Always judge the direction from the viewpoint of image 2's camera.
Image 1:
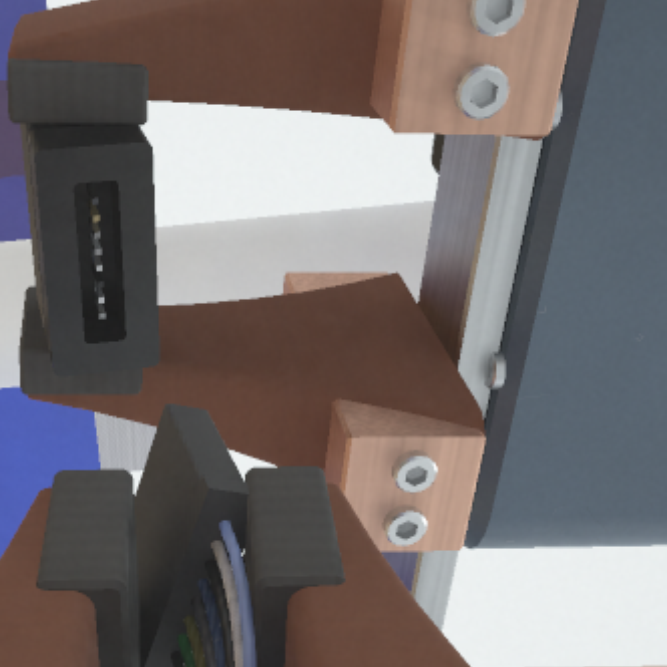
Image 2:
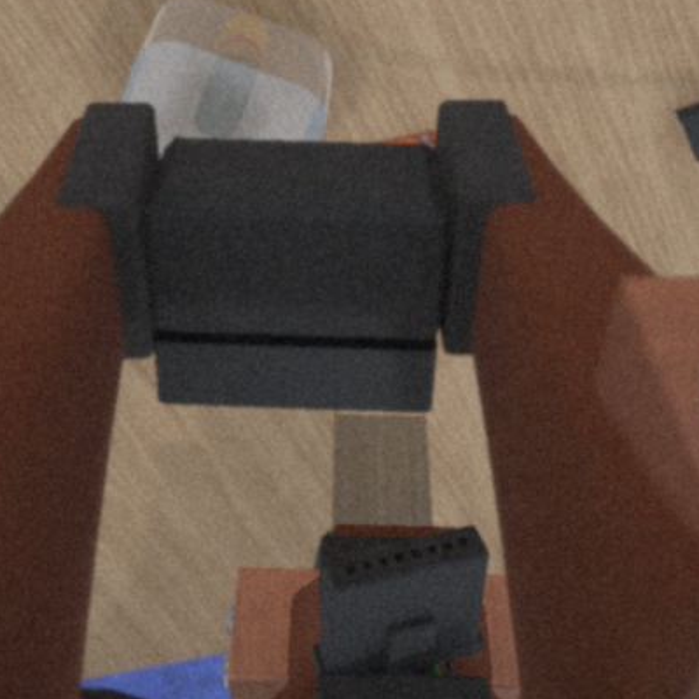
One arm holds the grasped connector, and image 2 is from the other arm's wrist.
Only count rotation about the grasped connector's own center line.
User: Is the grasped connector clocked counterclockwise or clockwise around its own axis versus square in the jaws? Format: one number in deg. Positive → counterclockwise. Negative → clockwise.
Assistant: +18
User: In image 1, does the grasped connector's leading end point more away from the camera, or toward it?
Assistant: Away
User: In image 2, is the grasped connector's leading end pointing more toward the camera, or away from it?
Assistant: Toward
